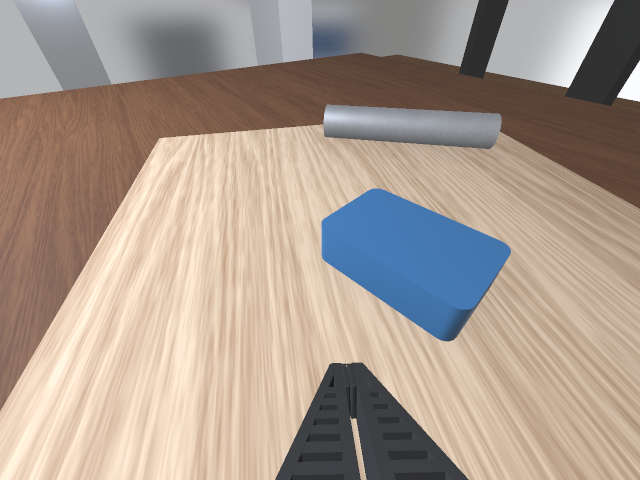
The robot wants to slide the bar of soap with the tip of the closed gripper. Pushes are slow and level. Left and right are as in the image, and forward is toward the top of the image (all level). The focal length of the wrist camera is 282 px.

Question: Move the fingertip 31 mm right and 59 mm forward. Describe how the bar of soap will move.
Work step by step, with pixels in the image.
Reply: The push goes from (346, 377) to (394, 269).
In the image, it goes mostly up.
The center of mass is at (405, 251). Projected to the push's height, it's at (404, 255).
The push's line passes through the center of mass.
Pushing up, through the center of mass, slides it with almost no turn.
Answer: It slides along with almost no turn.

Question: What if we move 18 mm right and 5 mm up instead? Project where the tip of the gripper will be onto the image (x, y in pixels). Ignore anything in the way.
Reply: (394, 372)

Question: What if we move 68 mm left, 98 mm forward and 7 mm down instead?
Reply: (235, 234)
